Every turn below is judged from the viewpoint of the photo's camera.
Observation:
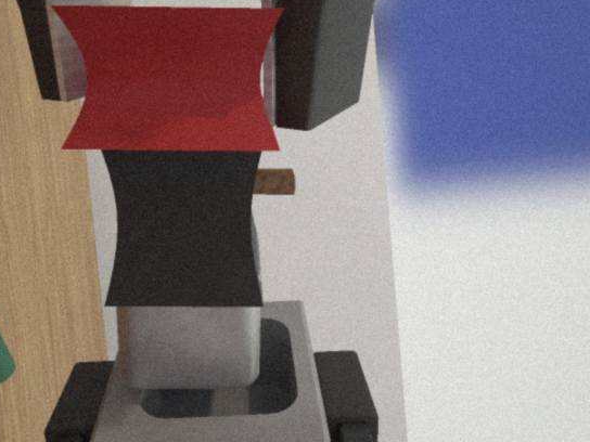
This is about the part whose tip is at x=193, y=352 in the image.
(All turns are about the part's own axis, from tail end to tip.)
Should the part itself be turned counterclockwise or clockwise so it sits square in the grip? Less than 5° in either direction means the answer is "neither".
Clockwise
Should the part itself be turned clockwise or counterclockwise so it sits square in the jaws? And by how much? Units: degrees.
Clockwise, 31°
